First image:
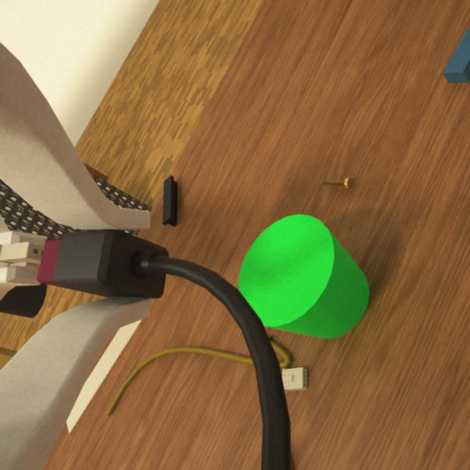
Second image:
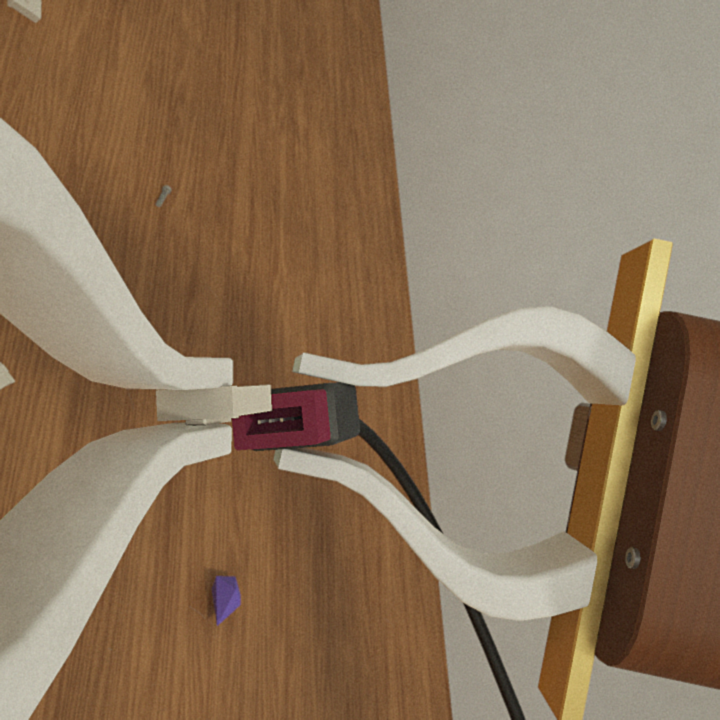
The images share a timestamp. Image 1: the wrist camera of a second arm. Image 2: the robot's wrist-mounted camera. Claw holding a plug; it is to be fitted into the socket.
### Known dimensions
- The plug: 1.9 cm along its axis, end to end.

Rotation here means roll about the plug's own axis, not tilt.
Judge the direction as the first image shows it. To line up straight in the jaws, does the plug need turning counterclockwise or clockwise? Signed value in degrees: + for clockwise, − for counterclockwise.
-4
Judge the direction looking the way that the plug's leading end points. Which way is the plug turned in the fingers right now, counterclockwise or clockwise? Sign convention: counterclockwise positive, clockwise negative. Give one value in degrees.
4
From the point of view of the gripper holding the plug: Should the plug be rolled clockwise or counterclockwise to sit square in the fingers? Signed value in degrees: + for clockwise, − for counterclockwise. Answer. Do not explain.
4
